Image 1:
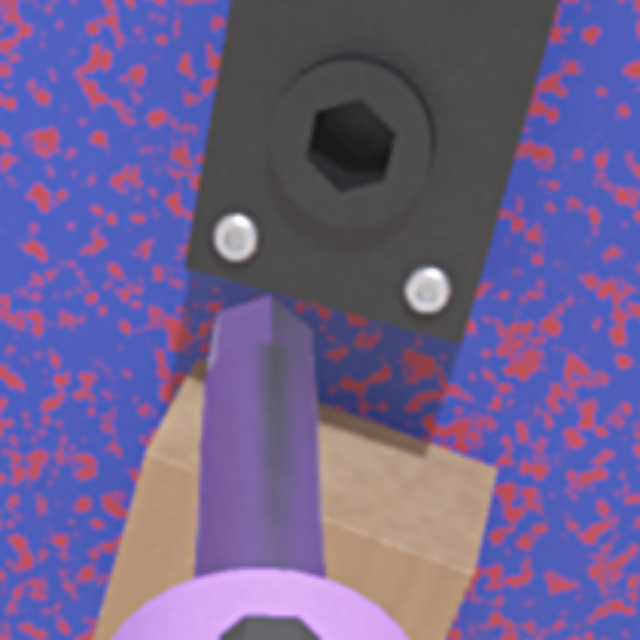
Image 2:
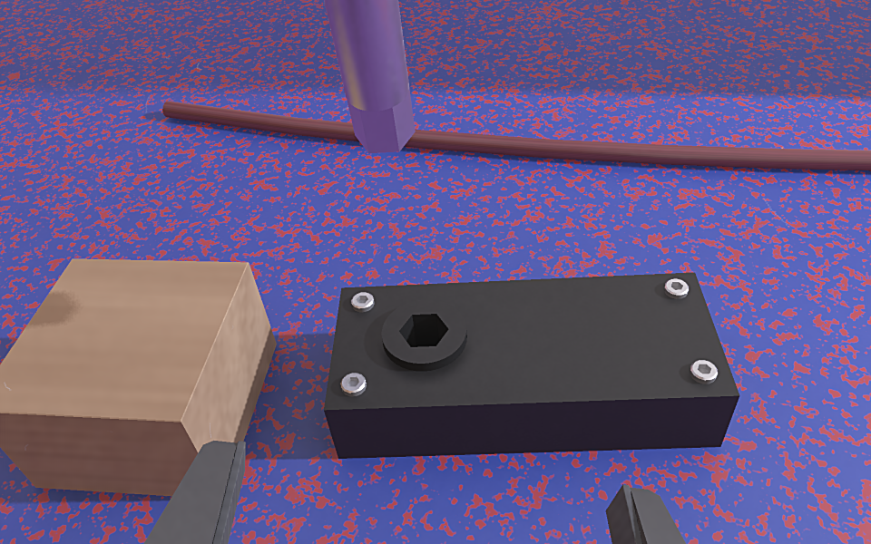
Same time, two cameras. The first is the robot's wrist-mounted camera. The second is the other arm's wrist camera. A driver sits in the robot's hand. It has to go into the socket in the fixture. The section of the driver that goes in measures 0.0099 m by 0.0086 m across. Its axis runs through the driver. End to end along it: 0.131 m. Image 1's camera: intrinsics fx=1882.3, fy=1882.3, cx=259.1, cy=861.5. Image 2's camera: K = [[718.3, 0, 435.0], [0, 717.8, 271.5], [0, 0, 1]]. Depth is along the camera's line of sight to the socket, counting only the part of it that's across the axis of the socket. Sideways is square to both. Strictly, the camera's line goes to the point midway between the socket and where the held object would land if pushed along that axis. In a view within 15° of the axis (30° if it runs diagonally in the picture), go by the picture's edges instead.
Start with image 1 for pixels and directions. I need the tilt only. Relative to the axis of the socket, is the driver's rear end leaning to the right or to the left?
right
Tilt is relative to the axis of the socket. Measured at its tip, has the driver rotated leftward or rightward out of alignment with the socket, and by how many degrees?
Leftward, 11°
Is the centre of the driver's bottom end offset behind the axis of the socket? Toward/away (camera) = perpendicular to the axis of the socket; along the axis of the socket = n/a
yes
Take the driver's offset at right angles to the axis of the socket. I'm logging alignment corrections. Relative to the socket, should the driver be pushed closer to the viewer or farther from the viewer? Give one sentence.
It should be pushed closer to the viewer.
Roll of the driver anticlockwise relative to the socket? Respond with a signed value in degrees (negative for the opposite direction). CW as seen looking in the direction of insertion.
0
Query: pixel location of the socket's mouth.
x=350, y=146
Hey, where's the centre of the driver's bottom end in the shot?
x=259, y=343
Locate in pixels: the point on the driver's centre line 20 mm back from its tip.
x=259, y=452
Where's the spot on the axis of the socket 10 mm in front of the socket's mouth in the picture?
x=335, y=176
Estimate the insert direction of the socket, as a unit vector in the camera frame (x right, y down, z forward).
[0.20, -0.61, 0.77]
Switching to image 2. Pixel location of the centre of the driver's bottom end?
x=385, y=136
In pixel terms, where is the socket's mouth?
x=423, y=330
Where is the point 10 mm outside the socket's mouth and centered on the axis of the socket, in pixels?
x=419, y=297
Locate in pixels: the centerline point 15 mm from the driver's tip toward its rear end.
x=372, y=62
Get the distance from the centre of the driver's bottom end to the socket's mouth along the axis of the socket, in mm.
48.1 mm
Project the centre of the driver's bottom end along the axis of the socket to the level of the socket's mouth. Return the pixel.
x=412, y=330
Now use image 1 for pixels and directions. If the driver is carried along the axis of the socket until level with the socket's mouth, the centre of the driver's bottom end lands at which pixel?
x=346, y=168
